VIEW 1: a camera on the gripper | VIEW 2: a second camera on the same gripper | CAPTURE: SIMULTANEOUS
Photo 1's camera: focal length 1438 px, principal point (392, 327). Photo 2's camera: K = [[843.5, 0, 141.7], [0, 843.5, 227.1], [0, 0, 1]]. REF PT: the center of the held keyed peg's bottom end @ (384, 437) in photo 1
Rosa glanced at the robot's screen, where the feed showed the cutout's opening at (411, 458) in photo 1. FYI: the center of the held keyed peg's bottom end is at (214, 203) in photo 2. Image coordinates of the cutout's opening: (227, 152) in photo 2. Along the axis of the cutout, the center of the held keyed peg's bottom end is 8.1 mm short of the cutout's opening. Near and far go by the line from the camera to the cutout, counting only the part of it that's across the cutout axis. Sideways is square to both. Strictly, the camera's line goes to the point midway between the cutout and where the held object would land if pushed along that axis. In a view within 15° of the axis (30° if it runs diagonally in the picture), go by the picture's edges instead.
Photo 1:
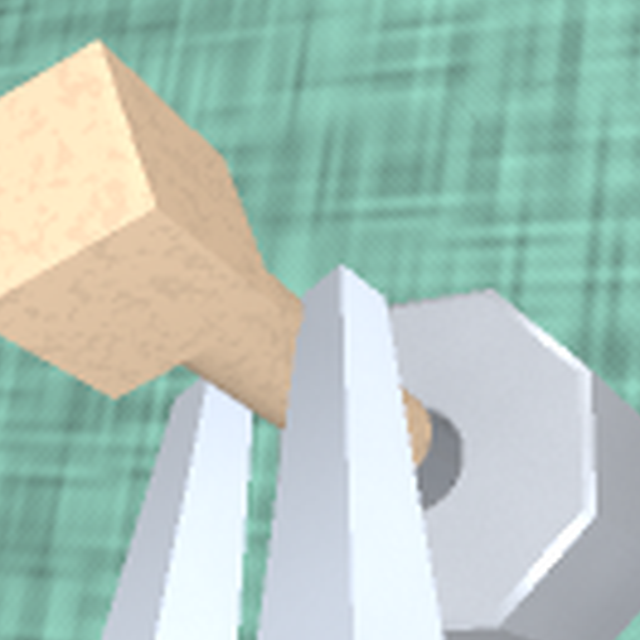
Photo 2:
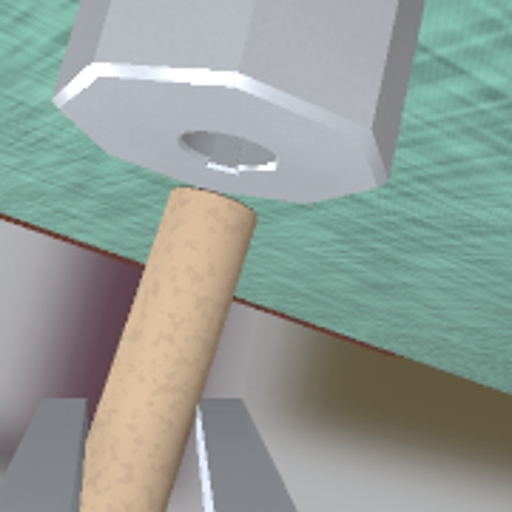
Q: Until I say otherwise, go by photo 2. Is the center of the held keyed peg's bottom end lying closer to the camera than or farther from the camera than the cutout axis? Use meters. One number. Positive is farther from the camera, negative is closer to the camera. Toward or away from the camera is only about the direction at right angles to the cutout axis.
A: 0.0013
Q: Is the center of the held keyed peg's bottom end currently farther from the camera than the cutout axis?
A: Yes
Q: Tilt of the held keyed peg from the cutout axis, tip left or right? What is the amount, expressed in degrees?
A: Right, 4.1 degrees
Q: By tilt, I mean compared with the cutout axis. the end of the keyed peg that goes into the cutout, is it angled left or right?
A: right
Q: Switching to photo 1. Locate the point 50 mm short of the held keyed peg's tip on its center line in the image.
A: (217, 311)
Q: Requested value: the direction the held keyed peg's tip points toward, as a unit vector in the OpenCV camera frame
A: [0.36, 0.34, 0.87]
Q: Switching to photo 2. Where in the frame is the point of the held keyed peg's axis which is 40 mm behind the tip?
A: (131, 457)
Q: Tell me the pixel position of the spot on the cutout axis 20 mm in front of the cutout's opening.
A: (197, 275)
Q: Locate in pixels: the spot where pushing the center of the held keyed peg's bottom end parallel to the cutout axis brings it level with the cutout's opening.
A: (226, 154)
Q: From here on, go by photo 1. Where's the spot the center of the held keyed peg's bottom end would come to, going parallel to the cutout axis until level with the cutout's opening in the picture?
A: (408, 451)
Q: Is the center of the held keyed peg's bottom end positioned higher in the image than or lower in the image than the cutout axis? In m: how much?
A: Higher, 0.0007 m
